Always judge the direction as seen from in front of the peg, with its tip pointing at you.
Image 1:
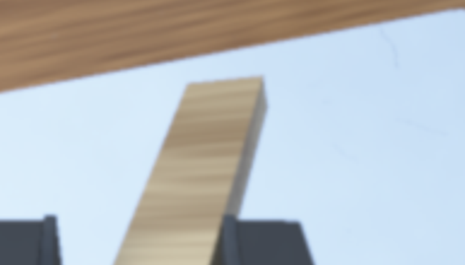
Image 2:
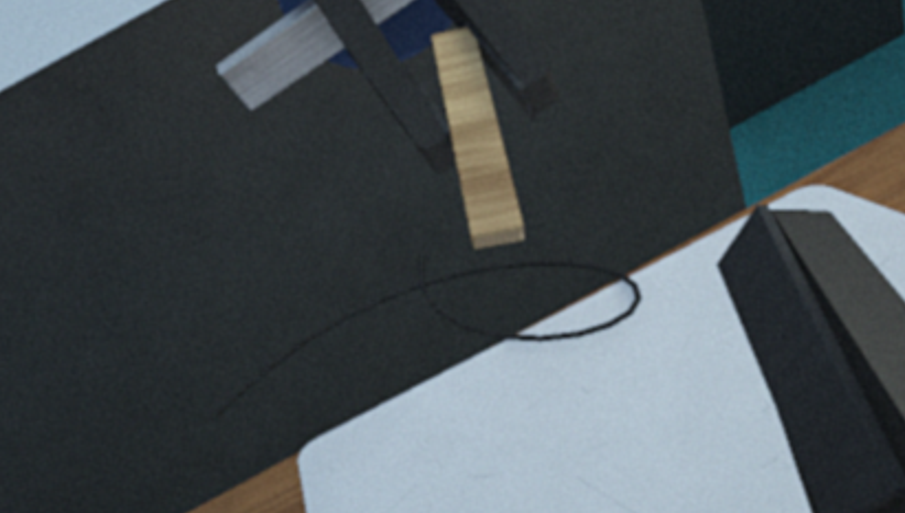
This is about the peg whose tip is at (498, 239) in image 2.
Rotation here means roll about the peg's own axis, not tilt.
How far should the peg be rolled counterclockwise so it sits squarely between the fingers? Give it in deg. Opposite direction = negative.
15

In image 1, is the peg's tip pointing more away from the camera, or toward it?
Away

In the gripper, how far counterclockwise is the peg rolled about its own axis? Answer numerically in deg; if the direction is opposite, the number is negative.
-15
